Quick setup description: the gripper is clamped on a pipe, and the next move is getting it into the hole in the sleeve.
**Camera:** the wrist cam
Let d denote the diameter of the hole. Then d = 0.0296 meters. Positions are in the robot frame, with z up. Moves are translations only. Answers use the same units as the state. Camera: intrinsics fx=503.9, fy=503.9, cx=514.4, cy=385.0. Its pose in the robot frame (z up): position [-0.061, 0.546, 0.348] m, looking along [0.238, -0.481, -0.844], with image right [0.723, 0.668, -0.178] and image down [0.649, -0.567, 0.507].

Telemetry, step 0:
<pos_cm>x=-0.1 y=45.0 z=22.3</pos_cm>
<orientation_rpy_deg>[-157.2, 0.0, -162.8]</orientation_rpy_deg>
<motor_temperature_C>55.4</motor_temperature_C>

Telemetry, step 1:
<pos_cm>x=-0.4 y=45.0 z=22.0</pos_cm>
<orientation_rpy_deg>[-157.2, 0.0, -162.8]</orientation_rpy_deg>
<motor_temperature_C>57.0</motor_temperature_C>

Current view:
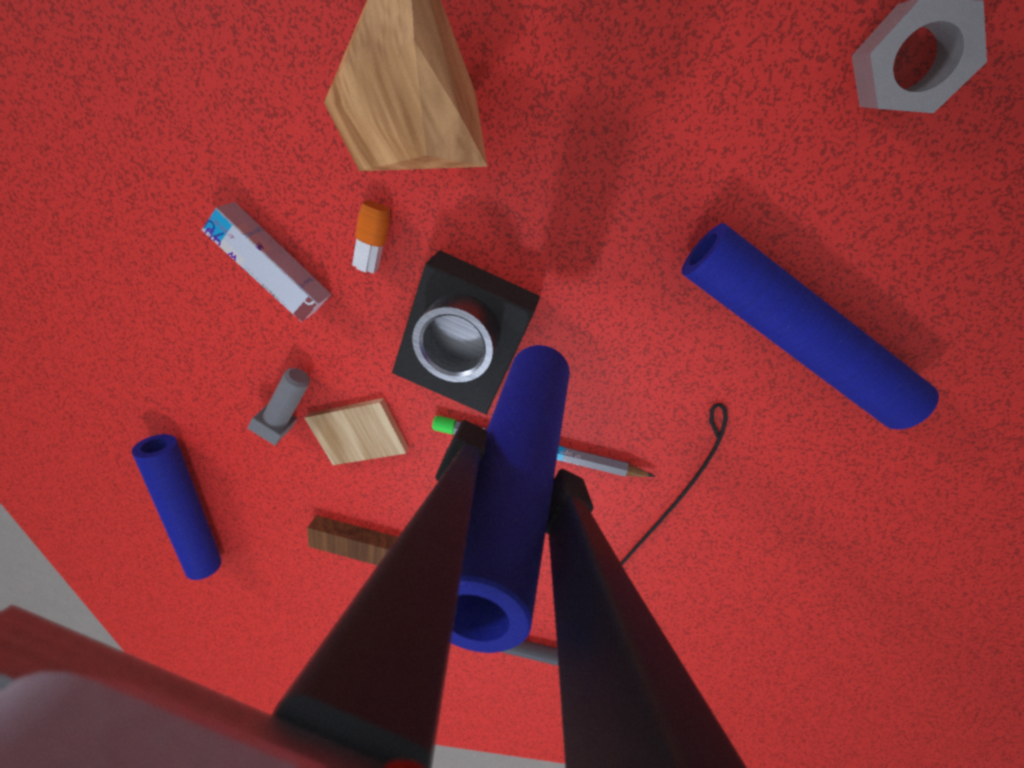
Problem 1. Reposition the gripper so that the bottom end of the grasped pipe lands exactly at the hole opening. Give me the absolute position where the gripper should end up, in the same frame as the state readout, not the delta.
x=-4.0 y=42.6 z=21.6
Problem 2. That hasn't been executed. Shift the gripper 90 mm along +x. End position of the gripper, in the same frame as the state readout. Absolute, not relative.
x=8.6 y=45.0 z=22.0
